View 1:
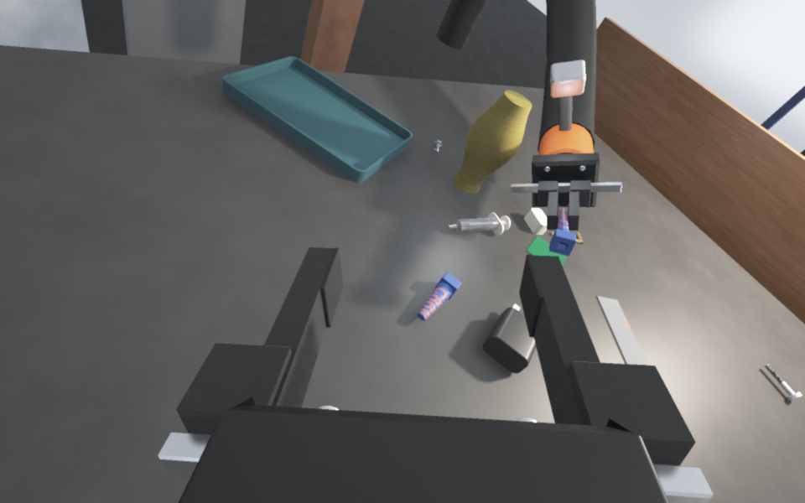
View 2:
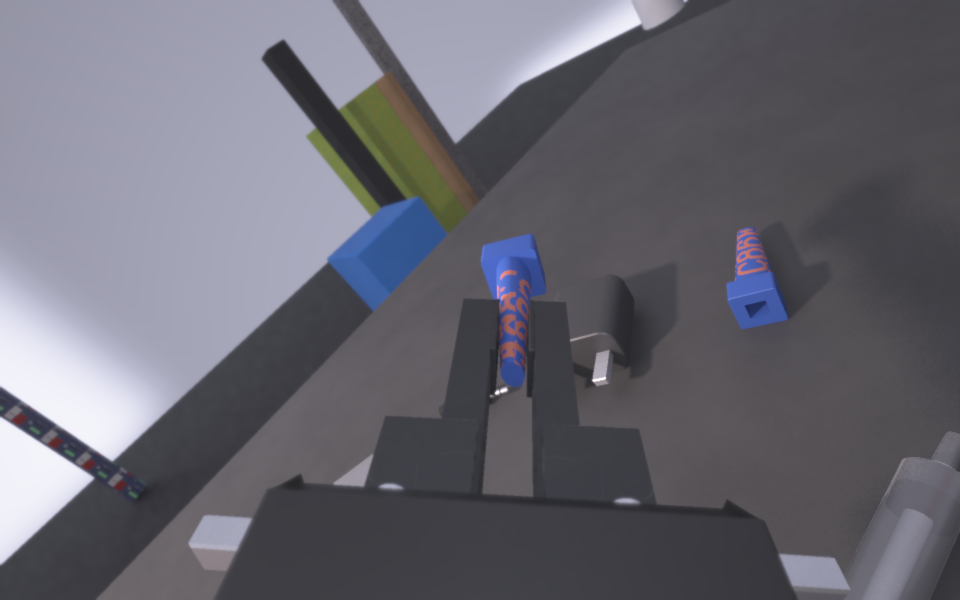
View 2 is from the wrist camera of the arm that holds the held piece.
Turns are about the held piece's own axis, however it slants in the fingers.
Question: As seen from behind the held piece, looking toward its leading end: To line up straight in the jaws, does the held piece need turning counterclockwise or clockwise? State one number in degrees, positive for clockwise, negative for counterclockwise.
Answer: 17

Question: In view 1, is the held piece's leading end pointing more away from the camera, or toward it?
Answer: toward

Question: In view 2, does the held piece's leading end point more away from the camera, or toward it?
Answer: away
